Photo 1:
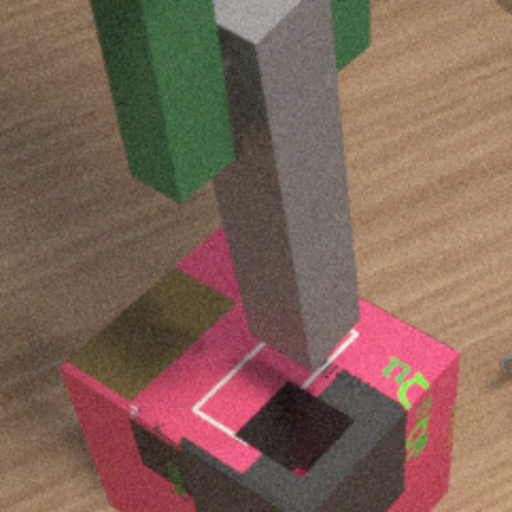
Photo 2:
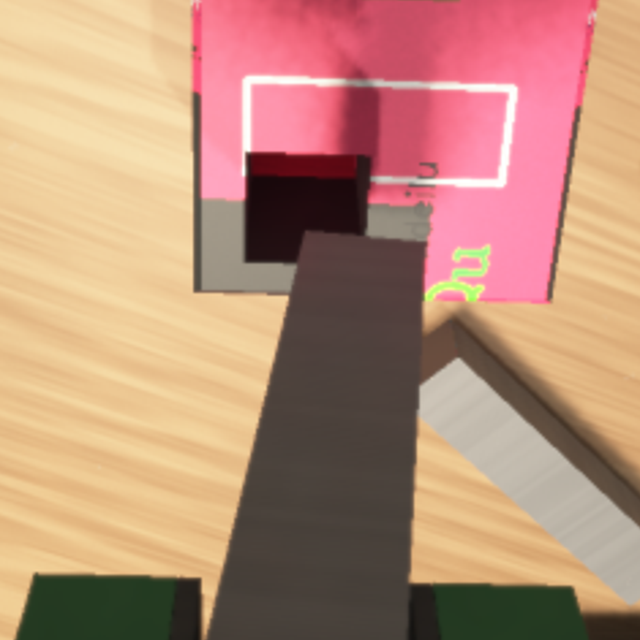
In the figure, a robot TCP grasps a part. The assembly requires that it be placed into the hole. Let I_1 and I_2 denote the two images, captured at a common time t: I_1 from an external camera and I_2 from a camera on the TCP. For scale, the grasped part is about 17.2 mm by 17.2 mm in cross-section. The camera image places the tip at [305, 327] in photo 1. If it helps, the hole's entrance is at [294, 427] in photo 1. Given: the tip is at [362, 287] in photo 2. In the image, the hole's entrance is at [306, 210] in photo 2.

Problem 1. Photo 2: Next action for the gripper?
Swing the part's back end 7° to the right, pivoting on its tip. Shift the part 8.0 mm to the left. Then push it straight in.
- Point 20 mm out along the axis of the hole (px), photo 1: [289, 373]
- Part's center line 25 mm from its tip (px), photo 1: [293, 254]
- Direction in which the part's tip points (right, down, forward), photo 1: [0.02, 0.44, 0.90]
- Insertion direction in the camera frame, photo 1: [-0.02, 0.54, 0.84]
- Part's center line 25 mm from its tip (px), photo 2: [347, 391]
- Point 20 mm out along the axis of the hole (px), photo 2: [306, 268]
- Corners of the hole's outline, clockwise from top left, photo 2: [245, 151], [372, 155], [364, 266], [243, 262]
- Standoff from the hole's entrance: 27.3 mm
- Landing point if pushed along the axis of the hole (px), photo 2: [354, 205]
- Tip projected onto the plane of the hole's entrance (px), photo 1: [312, 404]
